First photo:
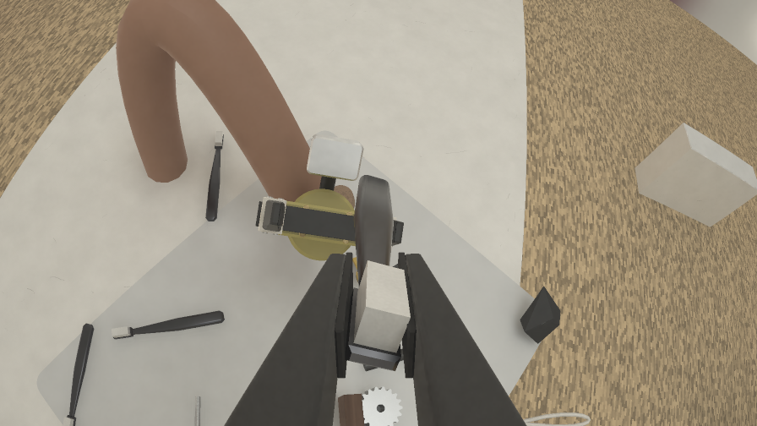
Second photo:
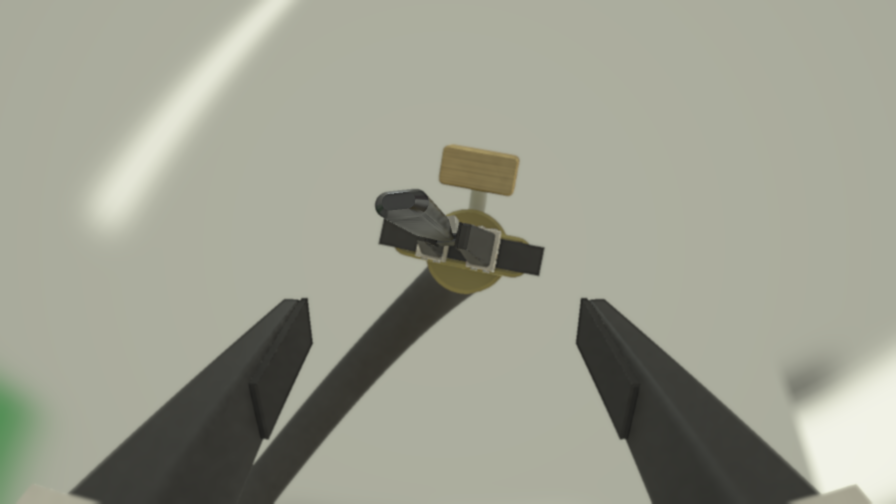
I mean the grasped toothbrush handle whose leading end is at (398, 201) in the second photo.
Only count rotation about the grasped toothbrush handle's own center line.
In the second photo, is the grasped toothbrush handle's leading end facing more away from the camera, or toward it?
toward

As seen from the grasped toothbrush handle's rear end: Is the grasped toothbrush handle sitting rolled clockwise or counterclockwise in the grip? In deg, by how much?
clockwise, 16 deg
